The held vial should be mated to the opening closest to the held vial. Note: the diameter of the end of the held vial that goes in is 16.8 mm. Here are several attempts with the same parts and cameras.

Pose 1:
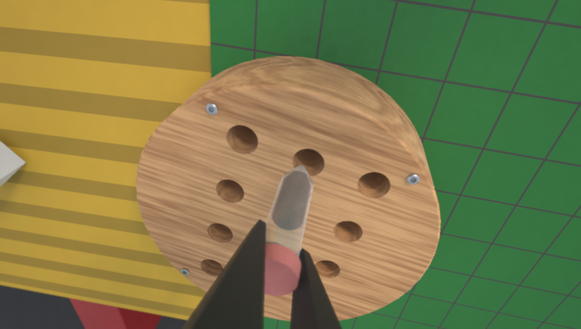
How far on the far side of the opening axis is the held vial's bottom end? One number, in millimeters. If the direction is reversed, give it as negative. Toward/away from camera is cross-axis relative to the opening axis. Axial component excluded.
-1
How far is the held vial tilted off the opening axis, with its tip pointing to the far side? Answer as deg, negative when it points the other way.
0
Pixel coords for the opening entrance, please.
(308, 162)

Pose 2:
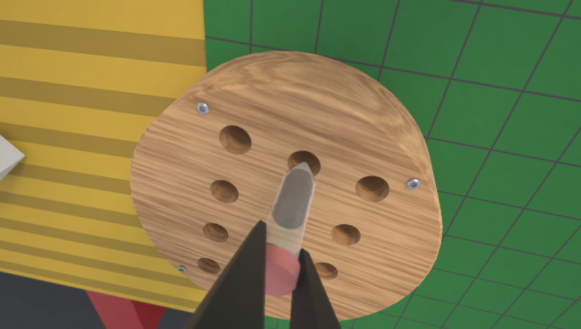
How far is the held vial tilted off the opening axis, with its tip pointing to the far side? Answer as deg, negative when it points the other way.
0
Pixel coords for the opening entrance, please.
(303, 164)

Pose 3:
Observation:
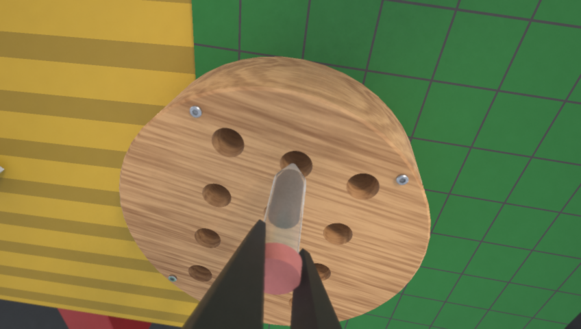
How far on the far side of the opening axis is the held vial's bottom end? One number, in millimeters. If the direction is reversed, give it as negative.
-1
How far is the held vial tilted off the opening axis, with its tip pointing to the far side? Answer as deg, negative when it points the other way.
0
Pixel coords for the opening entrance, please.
(296, 165)

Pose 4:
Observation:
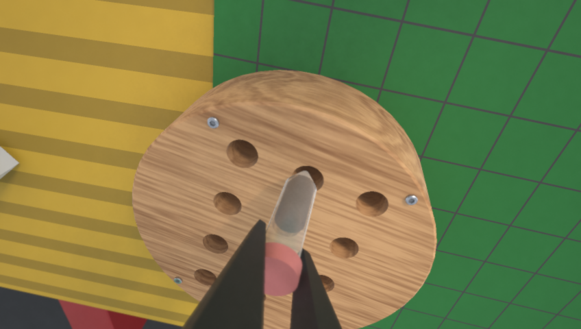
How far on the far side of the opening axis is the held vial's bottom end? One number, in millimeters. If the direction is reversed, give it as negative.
-5
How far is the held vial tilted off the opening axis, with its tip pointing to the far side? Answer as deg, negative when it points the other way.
2
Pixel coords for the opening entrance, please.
(307, 179)

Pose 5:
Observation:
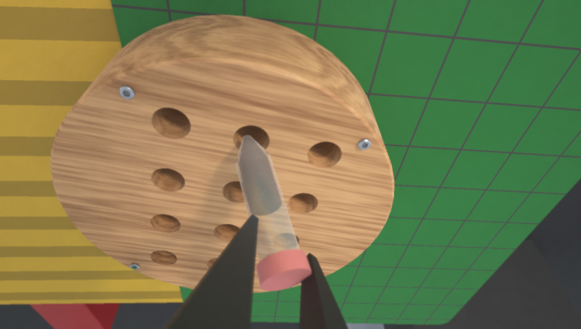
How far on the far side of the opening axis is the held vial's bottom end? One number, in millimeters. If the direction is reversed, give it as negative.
-2
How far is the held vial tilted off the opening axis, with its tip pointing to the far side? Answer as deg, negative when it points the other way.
-9
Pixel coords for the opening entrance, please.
(251, 140)
